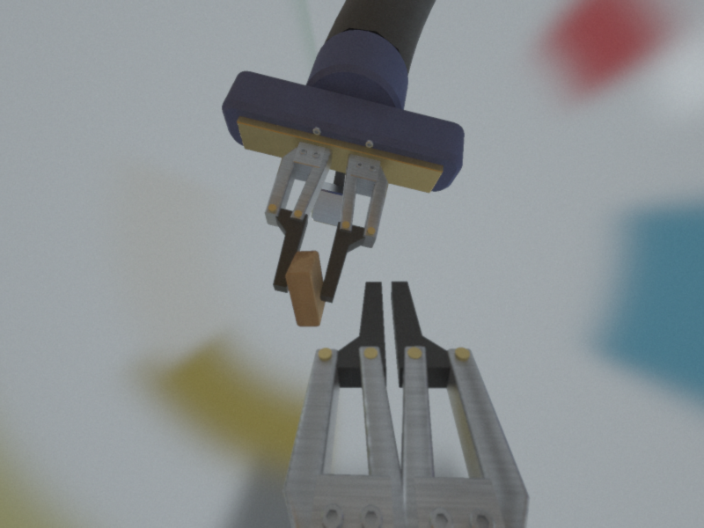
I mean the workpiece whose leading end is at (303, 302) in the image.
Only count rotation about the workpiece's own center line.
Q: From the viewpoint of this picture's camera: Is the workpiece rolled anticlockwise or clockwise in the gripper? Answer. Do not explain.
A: anticlockwise

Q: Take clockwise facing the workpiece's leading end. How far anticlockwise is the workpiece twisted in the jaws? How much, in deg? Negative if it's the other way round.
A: 17.0
